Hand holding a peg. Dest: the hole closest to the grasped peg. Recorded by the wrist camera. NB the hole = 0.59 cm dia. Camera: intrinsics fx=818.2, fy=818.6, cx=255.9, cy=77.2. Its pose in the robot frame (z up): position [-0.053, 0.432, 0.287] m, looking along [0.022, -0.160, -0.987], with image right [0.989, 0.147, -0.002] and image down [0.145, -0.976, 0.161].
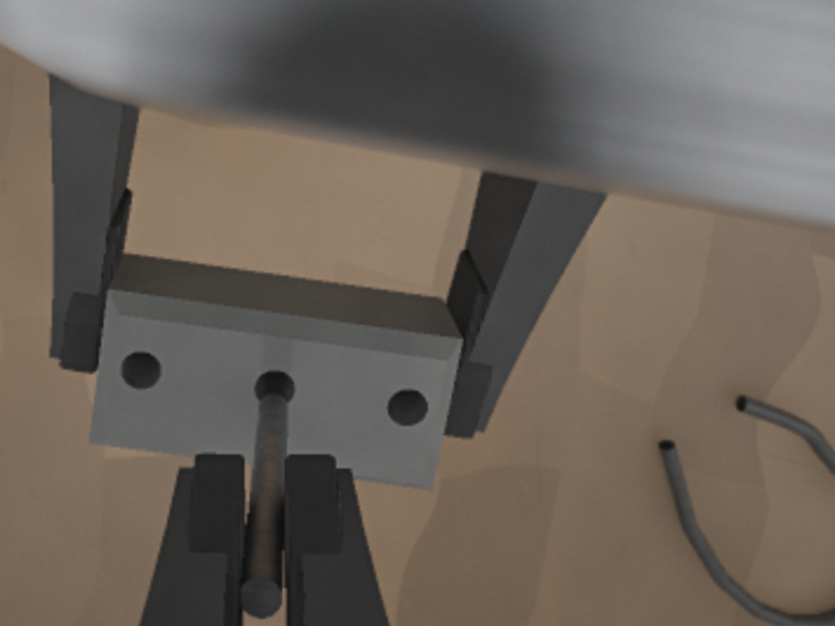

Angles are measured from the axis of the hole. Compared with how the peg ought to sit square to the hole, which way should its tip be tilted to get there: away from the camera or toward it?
Toward it

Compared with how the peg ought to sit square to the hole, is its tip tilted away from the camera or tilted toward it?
Away from the camera

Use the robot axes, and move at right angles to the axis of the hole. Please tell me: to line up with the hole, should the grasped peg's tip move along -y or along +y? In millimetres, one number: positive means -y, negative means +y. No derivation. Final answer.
-2.1

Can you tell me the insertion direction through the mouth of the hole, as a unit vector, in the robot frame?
[0.00, 0.01, -1.00]

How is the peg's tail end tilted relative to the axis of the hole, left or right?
left

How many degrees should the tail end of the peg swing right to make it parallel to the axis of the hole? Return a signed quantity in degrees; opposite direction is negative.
3

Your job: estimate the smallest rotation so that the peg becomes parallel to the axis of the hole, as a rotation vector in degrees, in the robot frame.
[4, 3, 0]
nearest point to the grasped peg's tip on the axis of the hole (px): (275, 394)

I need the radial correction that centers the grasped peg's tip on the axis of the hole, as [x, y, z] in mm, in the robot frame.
[-0.1, 2.1, 0.0]
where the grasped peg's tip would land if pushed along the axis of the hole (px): (273, 402)
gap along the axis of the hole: 1.5 mm
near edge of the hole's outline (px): (274, 370)
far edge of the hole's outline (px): (275, 407)
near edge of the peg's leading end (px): (273, 393)
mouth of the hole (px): (274, 389)
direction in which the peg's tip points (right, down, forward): [0.05, -0.09, 0.99]

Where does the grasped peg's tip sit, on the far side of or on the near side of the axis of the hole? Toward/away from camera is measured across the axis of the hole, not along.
far side
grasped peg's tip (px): (273, 408)
